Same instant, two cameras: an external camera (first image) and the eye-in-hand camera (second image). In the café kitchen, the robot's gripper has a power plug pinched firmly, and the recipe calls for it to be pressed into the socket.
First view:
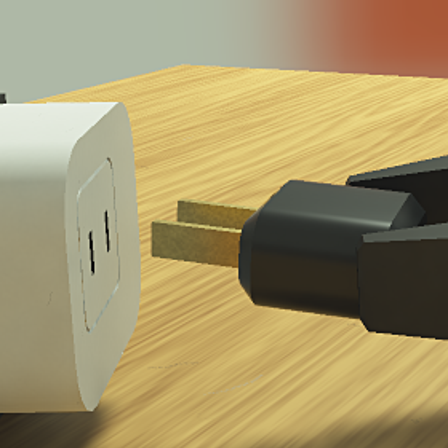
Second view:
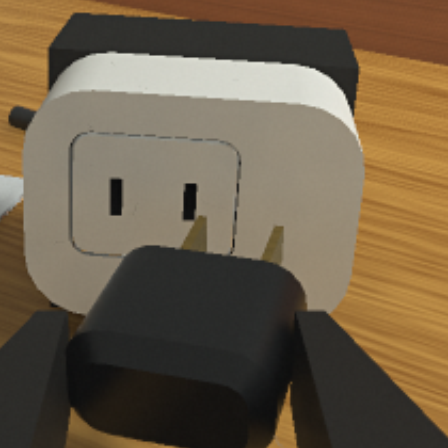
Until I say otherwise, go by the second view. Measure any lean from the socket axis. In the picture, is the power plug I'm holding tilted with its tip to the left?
No
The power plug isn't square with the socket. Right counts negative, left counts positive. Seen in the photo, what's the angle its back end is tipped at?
11.9°
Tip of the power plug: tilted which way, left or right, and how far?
11.9° to the right
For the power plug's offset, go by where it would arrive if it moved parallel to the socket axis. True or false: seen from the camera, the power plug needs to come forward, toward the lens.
True
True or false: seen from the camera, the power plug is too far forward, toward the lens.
False
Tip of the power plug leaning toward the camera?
Yes
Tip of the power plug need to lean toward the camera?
No
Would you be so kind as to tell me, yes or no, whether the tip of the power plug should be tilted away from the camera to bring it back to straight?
Yes
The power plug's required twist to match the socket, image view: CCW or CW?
CW
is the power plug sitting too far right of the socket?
yes
